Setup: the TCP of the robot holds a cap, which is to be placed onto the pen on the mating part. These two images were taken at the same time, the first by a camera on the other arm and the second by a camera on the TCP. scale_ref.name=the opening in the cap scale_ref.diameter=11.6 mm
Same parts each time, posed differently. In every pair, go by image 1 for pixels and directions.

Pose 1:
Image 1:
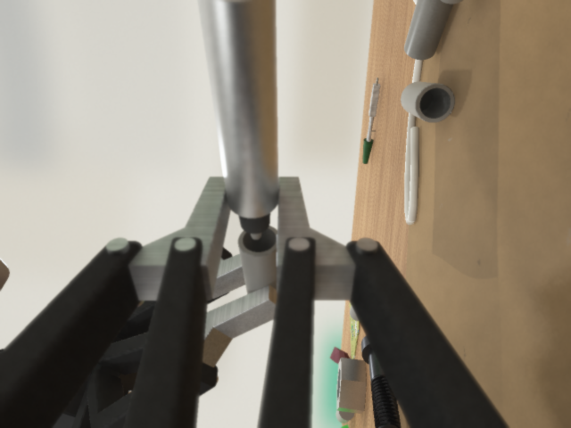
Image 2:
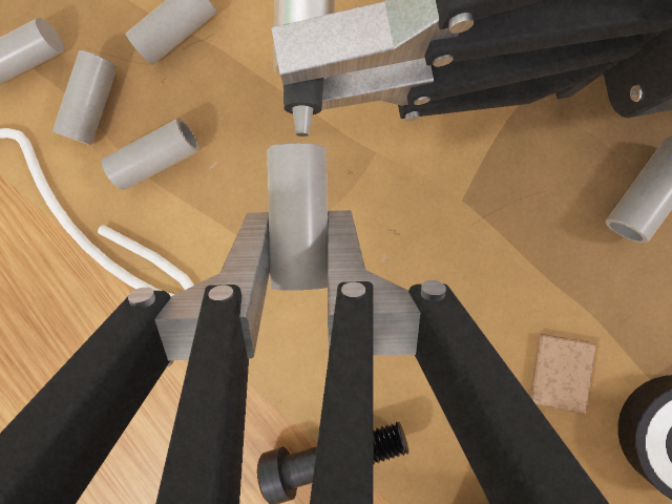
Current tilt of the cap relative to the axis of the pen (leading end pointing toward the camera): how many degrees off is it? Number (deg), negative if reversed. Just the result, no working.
-3
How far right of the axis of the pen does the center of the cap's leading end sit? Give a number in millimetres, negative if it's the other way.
1.0
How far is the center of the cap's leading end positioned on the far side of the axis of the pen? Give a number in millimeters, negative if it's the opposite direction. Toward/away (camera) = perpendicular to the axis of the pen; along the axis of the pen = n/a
1.3

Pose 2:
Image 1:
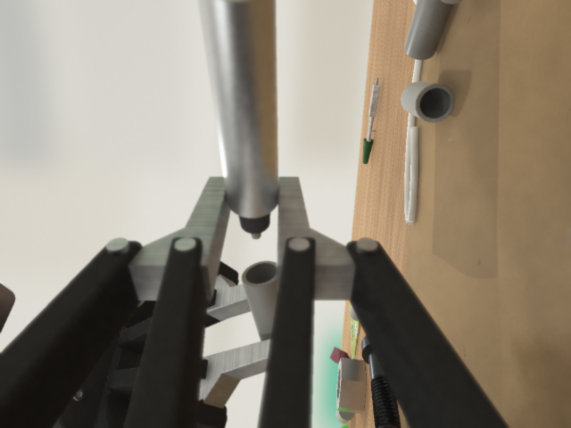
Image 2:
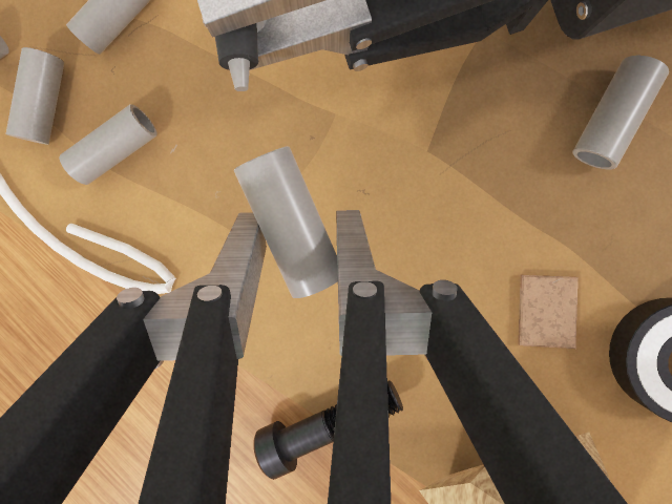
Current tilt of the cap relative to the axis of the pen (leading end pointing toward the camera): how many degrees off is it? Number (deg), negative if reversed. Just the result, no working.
-19
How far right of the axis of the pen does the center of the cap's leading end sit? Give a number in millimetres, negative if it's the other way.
0.7
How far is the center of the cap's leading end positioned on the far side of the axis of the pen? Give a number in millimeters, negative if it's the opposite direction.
-3.0

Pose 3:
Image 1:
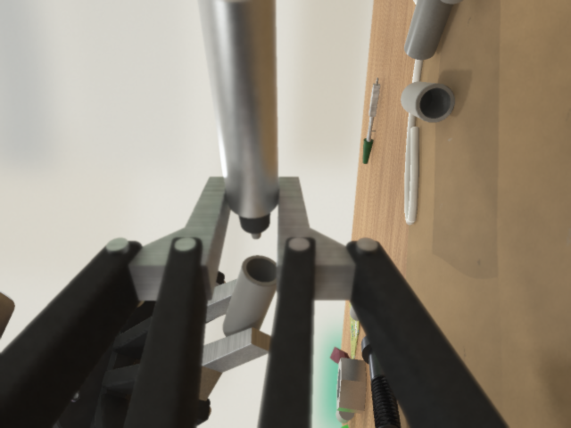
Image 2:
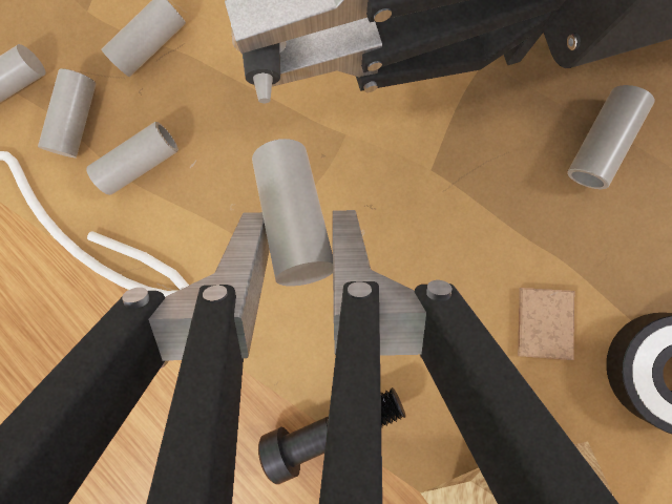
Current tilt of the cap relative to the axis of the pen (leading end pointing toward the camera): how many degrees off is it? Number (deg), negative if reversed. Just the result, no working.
-7
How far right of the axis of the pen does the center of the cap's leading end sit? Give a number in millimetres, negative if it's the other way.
1.1
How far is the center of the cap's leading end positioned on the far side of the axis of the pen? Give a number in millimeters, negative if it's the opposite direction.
-3.0

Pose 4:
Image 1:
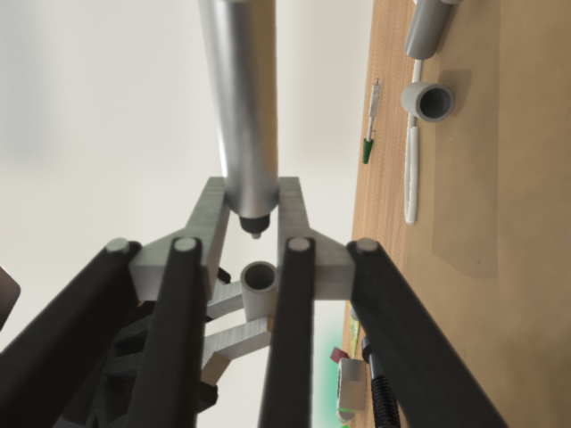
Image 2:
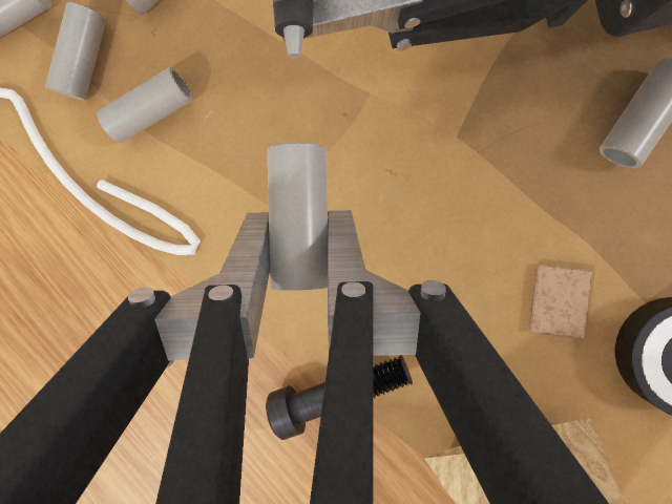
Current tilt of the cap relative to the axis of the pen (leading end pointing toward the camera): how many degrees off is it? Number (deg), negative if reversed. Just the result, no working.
0
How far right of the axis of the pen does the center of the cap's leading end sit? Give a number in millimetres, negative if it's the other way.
0.0
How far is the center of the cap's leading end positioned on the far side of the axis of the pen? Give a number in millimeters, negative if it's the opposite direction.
0.0

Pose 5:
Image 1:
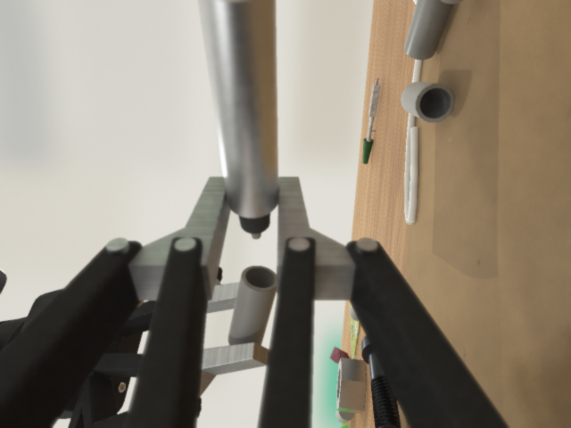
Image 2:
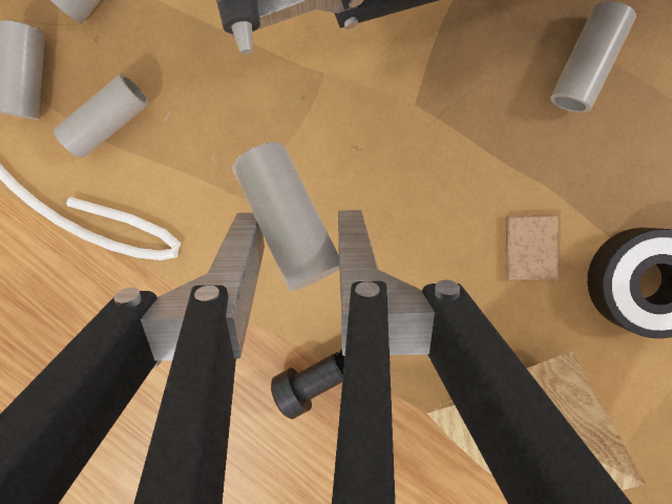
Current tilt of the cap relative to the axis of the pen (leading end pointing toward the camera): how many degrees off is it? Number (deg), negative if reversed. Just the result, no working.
-14
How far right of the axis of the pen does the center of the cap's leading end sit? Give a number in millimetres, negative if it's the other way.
0.2
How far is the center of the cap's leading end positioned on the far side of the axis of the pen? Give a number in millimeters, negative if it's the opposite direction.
1.8
